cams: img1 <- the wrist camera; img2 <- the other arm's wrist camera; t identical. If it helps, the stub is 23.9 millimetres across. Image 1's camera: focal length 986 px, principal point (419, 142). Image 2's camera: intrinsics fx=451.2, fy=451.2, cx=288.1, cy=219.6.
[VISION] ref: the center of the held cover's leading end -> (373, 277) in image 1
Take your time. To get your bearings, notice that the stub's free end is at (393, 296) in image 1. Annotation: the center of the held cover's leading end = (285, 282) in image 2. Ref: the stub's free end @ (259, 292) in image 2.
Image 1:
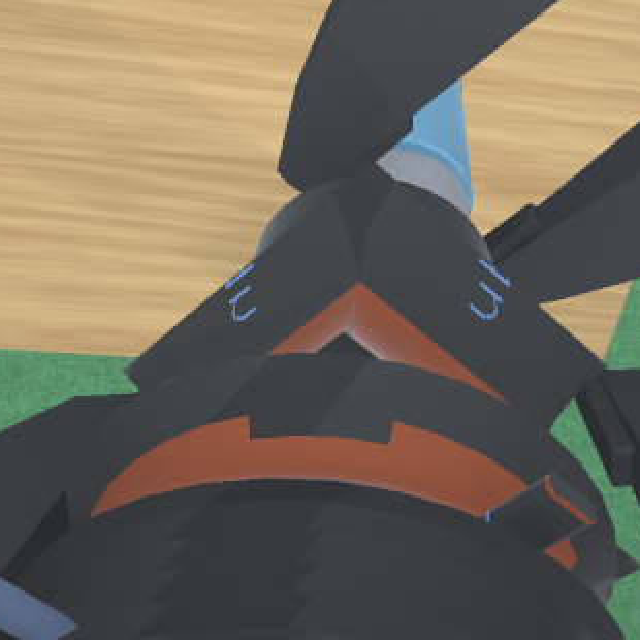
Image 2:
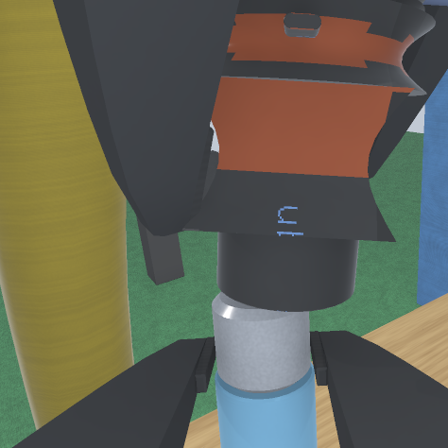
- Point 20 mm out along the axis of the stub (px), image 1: (393, 407)
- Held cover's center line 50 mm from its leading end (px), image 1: (328, 614)
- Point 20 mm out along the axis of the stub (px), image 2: (254, 213)
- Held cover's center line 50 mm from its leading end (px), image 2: (298, 62)
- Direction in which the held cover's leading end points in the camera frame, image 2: [-0.06, 0.97, 0.23]
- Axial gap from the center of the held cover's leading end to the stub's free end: 3.3 mm
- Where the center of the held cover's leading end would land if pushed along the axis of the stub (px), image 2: (286, 295)
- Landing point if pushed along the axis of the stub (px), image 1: (374, 260)
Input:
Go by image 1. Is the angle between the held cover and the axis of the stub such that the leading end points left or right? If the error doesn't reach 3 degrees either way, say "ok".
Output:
Right
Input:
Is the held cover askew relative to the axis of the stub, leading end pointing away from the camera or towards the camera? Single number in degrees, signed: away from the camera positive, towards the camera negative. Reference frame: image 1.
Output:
4.2
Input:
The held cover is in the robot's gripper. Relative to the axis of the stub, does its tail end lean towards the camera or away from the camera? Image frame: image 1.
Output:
Towards
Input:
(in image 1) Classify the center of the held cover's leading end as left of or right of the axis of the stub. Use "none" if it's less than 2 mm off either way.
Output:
Left
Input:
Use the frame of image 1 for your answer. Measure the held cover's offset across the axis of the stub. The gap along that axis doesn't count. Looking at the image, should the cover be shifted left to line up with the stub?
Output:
No
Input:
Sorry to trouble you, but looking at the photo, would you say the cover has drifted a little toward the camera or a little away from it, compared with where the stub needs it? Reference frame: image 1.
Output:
toward
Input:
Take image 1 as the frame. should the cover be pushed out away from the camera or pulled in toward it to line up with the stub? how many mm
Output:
pushed out away from the camera, 6.7 mm
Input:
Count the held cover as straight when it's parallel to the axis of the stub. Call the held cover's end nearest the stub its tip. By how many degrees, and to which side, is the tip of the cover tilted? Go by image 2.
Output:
5.7° to the left
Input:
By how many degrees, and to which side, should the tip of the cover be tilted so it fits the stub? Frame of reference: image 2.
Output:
5.7° to the right
